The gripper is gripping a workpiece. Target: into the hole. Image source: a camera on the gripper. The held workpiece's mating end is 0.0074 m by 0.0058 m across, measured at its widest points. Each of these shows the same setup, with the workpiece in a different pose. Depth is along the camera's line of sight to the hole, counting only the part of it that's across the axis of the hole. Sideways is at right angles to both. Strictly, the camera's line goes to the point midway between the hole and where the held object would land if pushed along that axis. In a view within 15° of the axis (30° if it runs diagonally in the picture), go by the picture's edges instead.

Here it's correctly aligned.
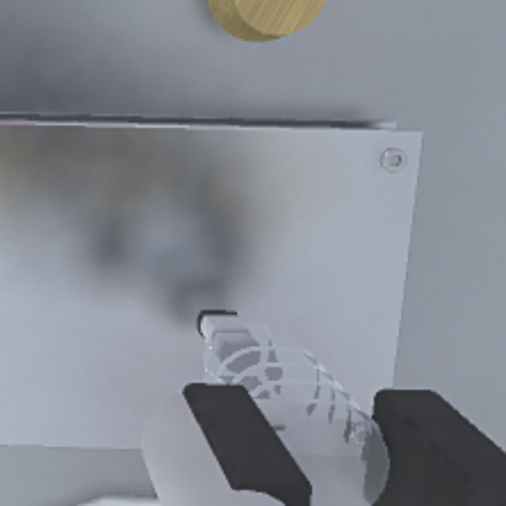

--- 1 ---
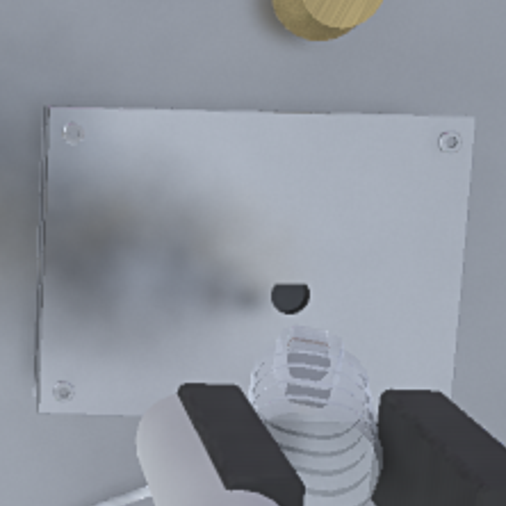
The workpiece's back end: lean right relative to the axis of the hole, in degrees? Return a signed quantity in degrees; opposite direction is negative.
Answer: -16
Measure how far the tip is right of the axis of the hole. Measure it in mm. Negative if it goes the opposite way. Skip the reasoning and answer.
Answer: -3
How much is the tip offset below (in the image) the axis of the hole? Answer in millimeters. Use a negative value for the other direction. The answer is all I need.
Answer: 4
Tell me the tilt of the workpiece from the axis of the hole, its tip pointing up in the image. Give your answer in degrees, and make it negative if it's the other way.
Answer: 4
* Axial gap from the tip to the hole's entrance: 21 mm

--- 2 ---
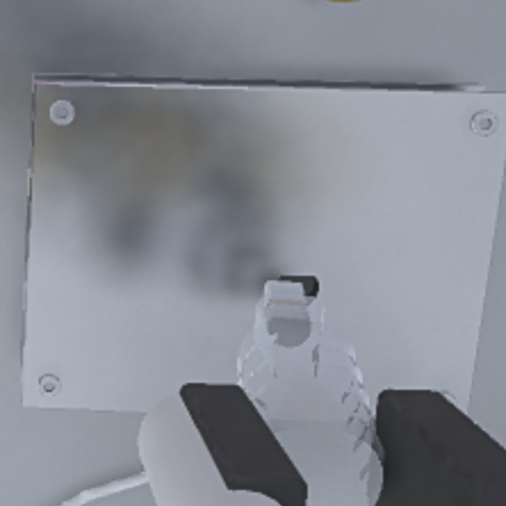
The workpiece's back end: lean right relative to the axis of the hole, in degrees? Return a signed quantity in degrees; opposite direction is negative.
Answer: -9
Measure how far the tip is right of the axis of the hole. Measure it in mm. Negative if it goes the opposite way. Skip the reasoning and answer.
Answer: -3
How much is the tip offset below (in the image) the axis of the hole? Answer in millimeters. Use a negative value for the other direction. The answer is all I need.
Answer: 0
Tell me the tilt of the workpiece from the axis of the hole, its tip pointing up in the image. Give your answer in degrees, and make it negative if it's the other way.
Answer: 6
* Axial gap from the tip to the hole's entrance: 3 mm

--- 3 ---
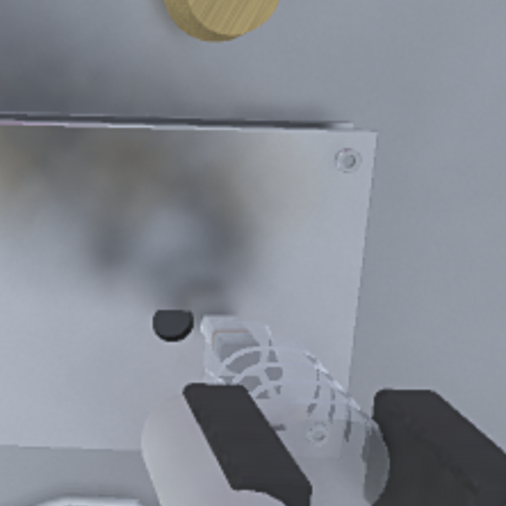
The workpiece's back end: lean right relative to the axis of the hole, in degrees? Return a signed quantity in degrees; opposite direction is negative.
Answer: 0
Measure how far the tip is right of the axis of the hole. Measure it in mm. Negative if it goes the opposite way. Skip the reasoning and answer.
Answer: 9
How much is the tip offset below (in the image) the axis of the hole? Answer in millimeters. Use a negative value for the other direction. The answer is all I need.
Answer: 0
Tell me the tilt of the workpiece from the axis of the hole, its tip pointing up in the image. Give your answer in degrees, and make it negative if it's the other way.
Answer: 0
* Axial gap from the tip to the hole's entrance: 1 mm

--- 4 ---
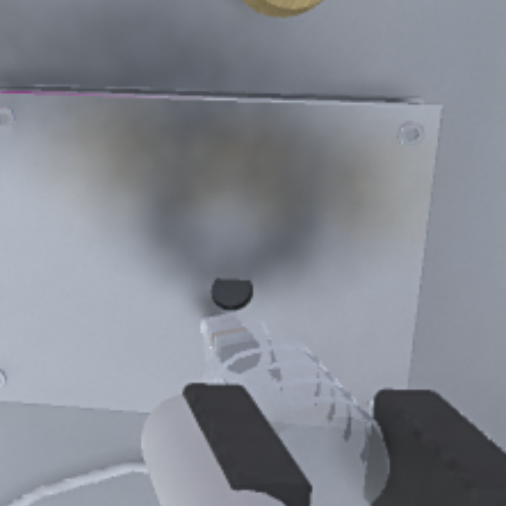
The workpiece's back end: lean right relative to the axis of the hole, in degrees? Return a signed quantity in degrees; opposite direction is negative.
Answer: 7
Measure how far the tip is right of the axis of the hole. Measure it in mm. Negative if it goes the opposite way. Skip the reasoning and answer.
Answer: -4
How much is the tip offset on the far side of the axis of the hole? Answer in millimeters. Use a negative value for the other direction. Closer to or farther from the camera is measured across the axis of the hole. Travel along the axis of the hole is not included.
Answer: 3
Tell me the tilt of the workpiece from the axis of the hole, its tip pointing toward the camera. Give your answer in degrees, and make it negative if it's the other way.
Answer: 3
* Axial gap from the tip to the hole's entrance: 8 mm

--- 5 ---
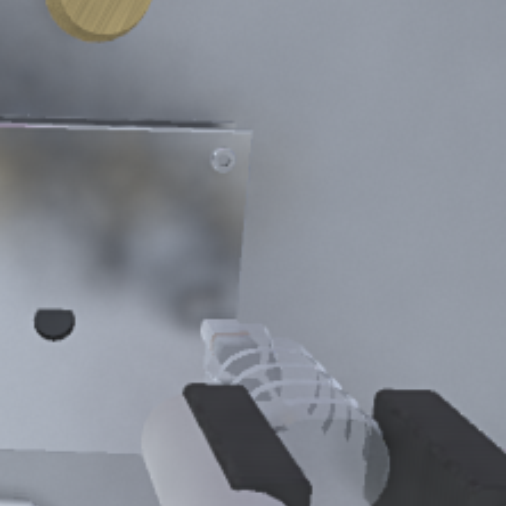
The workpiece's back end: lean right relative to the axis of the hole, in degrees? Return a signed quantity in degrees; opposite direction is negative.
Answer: 0
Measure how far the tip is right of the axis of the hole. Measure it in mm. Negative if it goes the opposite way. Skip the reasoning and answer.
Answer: 28
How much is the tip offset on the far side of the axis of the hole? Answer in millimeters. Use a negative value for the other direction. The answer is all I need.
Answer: 16
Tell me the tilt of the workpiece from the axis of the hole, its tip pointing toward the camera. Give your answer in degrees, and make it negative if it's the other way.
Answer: 0
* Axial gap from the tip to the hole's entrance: 1 mm

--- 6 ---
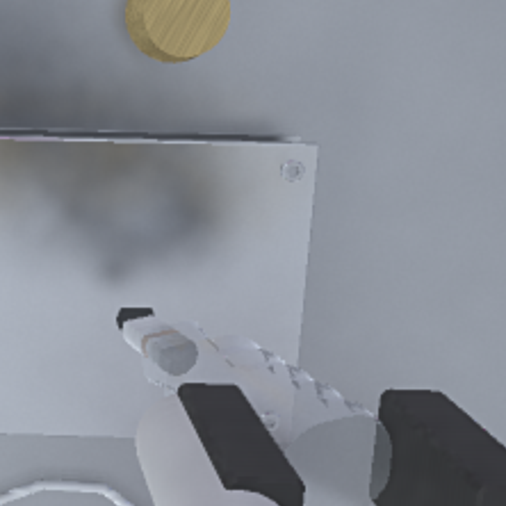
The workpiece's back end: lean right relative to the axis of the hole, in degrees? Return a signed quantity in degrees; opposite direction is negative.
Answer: 14
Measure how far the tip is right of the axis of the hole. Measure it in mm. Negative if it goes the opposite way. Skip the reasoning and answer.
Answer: 0
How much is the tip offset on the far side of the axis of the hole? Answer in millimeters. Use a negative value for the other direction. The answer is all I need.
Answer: -6
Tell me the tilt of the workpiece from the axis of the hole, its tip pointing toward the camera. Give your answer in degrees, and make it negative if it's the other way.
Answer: 8
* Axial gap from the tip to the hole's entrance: 23 mm

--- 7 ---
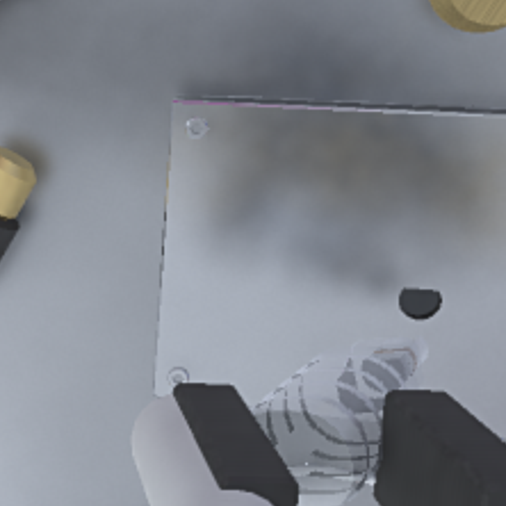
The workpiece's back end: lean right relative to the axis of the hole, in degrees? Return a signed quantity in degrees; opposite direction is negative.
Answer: -17
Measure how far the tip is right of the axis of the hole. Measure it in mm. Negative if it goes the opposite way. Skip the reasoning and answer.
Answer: -6
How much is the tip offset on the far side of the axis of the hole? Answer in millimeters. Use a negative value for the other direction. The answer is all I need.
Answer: 0
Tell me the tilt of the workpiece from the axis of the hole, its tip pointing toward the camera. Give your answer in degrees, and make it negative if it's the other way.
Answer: -10
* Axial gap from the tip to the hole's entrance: 25 mm
